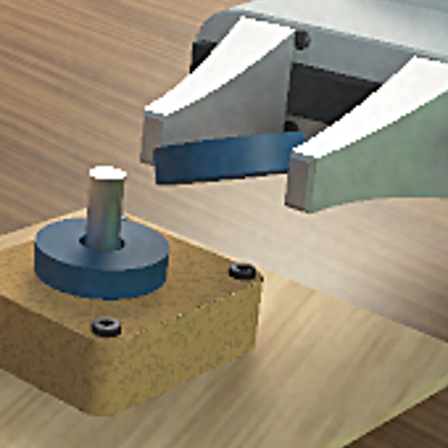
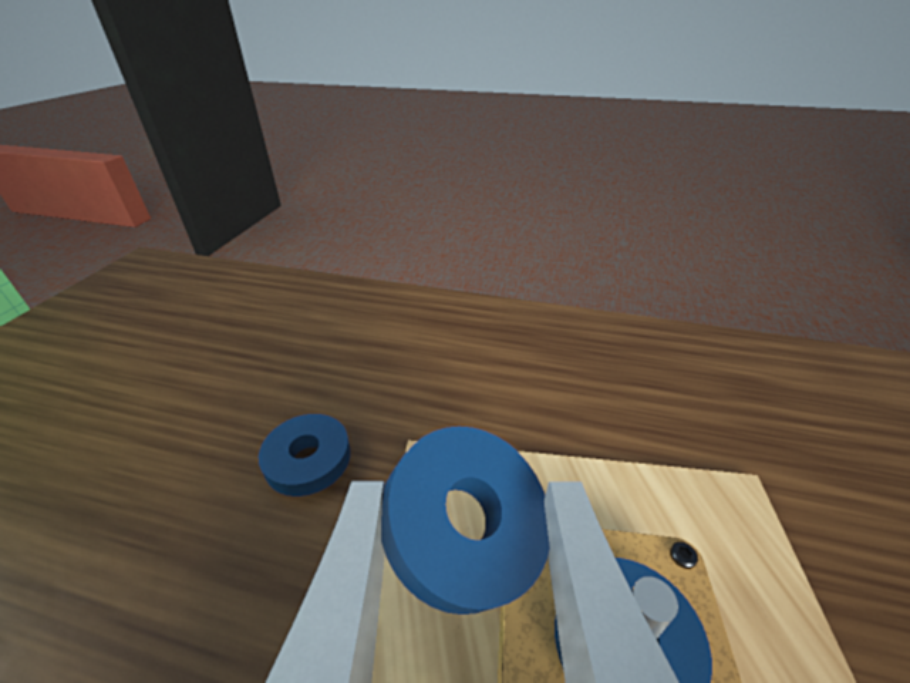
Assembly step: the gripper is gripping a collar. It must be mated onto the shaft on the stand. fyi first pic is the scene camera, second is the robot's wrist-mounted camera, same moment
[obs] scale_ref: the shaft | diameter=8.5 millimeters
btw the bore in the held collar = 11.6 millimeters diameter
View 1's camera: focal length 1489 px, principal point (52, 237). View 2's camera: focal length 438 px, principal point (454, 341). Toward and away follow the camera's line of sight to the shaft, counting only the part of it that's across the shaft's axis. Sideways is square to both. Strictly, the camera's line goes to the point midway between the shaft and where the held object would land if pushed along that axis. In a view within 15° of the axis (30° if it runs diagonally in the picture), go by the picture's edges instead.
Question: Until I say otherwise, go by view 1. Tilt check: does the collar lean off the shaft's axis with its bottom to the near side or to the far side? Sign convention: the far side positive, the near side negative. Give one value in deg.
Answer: -22
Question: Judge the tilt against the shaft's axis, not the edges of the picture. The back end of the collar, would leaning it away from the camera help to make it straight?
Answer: No
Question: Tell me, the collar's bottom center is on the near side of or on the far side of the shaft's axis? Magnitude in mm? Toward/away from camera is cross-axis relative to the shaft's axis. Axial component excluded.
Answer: 30 mm to the near side
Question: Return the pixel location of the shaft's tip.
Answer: (107, 173)
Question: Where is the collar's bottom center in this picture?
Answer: (232, 177)
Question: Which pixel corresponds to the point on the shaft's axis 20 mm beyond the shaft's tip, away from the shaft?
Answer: (113, 93)
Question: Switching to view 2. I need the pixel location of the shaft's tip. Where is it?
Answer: (655, 598)
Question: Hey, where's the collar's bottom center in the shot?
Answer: (459, 519)
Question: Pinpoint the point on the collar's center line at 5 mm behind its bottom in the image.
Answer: (468, 511)
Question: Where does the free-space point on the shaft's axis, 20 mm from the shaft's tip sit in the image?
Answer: (688, 551)
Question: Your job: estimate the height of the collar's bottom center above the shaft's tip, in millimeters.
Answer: 12
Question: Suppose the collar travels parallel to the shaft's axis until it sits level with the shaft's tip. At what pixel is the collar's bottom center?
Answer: (458, 548)
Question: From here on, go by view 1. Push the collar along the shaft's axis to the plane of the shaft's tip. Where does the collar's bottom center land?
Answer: (226, 230)
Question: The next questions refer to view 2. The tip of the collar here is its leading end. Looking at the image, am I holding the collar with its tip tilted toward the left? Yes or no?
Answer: Yes
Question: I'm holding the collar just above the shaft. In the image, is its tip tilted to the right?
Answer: No
